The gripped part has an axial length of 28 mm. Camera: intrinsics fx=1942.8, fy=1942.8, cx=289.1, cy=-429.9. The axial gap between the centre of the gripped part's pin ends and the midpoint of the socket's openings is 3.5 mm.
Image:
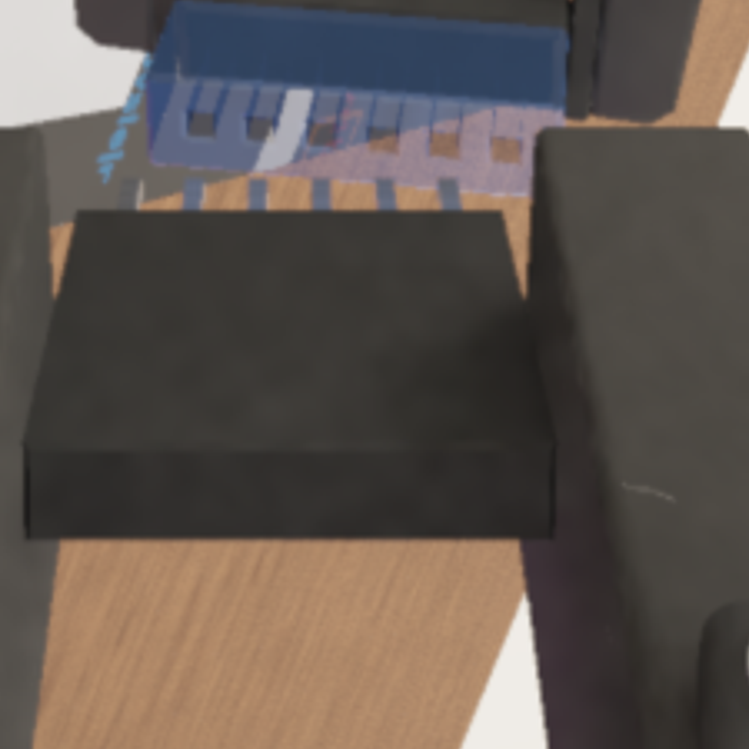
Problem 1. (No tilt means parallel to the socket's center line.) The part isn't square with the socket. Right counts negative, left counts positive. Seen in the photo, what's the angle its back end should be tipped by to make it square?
7°
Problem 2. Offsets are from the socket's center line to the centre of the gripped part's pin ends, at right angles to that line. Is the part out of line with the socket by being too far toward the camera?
No
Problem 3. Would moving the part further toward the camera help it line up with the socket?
Yes
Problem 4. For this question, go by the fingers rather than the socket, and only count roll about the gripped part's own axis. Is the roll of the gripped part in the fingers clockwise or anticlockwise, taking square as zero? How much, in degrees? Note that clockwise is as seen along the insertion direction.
0°
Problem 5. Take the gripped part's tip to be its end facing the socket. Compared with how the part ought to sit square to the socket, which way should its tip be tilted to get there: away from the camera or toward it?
Toward it
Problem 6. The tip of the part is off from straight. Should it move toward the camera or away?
toward
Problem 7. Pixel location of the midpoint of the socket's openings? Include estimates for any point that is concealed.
(350, 139)
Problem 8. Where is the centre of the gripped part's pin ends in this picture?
(289, 187)
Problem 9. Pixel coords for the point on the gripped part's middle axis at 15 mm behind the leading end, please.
(289, 329)
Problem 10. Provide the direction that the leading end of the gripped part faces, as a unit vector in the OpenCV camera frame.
[0.00, -0.14, 0.99]
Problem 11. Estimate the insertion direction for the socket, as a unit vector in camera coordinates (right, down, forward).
[0.16, -0.34, 0.93]
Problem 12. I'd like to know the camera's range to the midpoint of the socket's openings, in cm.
11.5 cm
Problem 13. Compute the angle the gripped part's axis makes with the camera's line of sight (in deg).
26
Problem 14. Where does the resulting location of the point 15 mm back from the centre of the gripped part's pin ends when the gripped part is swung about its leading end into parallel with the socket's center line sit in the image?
(240, 383)
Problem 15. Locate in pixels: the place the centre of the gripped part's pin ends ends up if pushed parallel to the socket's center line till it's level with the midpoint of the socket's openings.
(299, 147)
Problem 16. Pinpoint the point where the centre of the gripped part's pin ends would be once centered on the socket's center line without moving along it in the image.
(341, 178)
